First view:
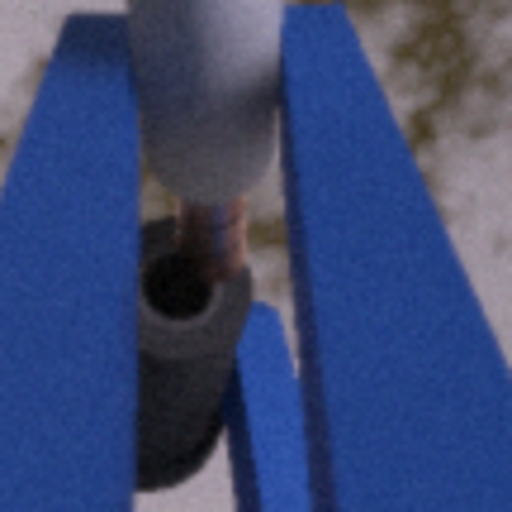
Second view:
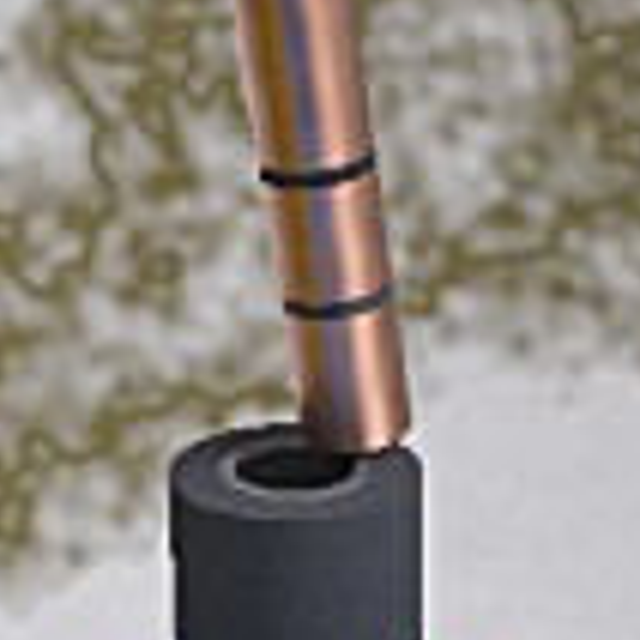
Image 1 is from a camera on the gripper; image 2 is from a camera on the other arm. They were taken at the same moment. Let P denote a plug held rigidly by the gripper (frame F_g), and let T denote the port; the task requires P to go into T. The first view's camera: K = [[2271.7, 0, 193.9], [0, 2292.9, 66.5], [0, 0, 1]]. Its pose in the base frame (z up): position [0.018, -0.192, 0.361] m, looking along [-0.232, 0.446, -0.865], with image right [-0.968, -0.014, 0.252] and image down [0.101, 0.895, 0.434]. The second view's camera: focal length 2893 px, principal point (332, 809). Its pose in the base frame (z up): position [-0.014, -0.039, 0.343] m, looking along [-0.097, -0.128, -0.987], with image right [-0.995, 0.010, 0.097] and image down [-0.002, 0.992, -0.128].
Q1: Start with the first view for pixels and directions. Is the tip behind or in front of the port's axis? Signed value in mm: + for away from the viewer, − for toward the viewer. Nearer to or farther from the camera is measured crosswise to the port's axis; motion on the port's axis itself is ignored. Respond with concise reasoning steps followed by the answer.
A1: The first view: tip at (213, 255), port at (177, 286)
The second view: tip at (359, 442), port at (295, 469)
Let g be the gap along the axis, d the offset away from the first view's camera, and s the offset to the right in the first view
s ≈ 2.4 mm
In the first view it looks 3.7 mm out along the axis: 0.38 g + 0.92 d - 0.01 s = 3.7
In the second view it looks 1.5 mm out along the axis: 0.92 g + 0.35 d - 0.14 s = 1.5
Solving: g = 0.5 mm, d = 3.8 mm
Answer: 3.8
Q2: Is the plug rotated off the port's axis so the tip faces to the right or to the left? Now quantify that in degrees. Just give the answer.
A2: 6° right
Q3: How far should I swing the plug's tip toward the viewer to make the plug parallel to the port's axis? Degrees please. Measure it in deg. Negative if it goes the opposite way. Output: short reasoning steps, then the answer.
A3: If it were straight, the plug would be seen about 24° from end-on
It's seen about 18° from end-on
Its back end leans 24 - 18 = 6° toward the viewer, so its tip points away from the viewer
Answer: 6
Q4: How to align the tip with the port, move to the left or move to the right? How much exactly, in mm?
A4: 2.4 mm left
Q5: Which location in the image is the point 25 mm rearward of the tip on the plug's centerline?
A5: (210, 162)
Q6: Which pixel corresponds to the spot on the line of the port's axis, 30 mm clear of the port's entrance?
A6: (214, 149)
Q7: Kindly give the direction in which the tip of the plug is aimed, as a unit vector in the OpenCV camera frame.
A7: [0.02, 0.39, 0.92]
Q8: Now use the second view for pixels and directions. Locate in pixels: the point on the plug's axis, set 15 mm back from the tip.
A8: (322, 194)
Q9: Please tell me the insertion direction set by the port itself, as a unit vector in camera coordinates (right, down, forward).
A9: [0.01, 0.87, 0.49]
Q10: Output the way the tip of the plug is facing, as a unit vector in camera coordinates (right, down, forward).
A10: [0.14, 0.83, 0.54]
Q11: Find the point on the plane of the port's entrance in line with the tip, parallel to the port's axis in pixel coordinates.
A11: (359, 450)
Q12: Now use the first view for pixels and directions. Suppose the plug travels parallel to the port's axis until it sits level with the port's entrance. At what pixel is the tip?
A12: (212, 257)
